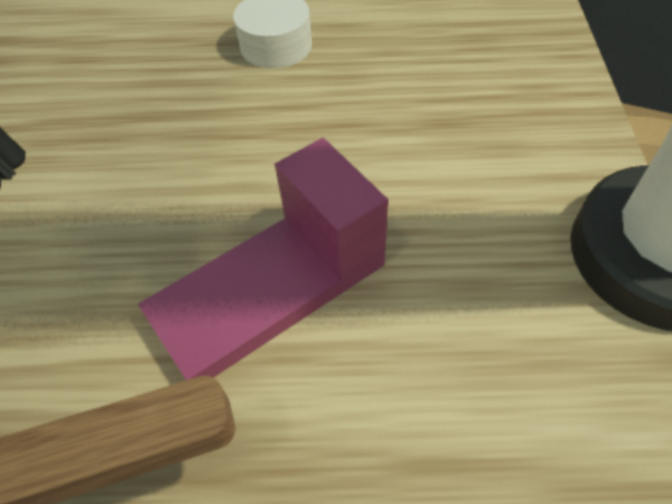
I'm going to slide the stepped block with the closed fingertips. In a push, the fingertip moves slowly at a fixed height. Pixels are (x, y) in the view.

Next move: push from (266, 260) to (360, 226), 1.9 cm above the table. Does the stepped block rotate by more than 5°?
No.
